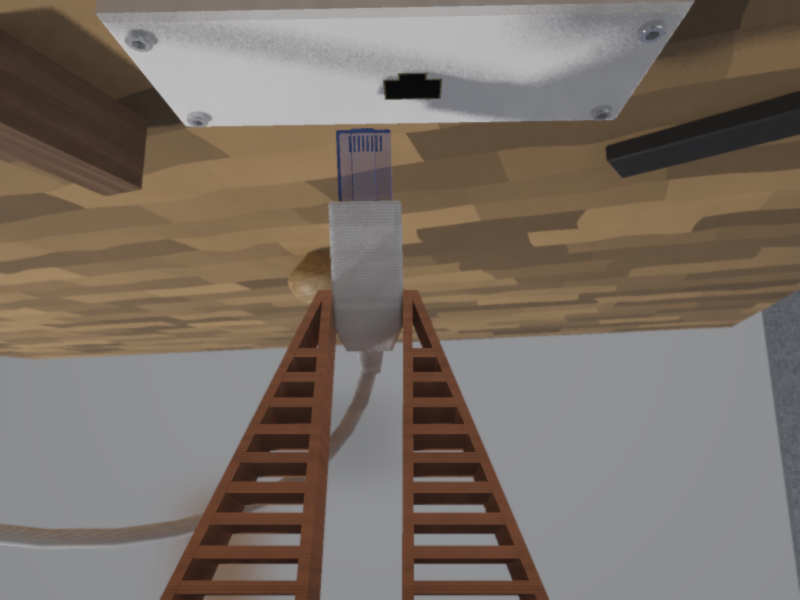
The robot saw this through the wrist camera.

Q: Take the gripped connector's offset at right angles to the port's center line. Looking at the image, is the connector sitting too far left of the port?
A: Yes
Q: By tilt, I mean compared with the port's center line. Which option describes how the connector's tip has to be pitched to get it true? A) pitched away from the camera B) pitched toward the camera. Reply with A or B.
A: A
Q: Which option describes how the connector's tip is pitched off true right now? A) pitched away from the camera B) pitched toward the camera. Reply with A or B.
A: B
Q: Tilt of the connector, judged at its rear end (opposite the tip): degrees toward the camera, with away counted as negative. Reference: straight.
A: -21.4°
